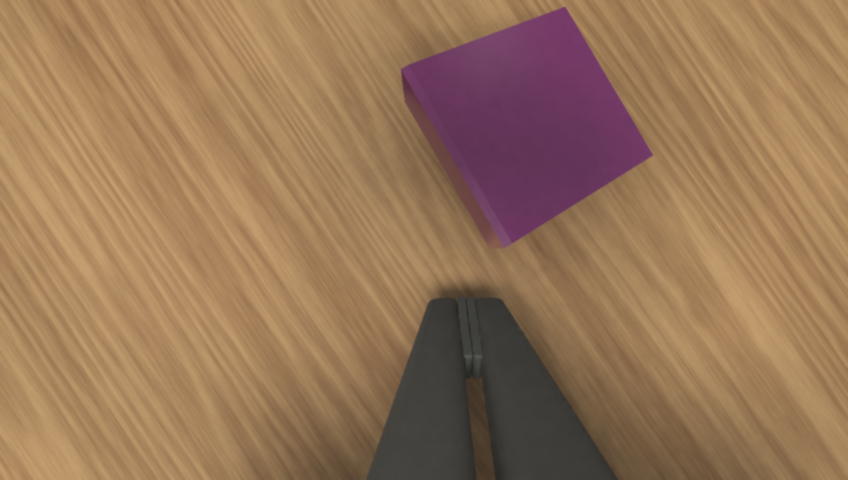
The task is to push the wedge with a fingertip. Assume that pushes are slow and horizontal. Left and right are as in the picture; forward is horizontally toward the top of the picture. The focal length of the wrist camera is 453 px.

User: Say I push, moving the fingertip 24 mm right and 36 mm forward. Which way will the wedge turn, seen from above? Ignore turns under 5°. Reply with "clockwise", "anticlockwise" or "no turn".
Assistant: anticlockwise

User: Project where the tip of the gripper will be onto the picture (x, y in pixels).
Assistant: (562, 161)

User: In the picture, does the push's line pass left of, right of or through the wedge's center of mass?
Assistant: Right of it

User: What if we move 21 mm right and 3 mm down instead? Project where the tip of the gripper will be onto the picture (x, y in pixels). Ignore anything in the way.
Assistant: (548, 305)
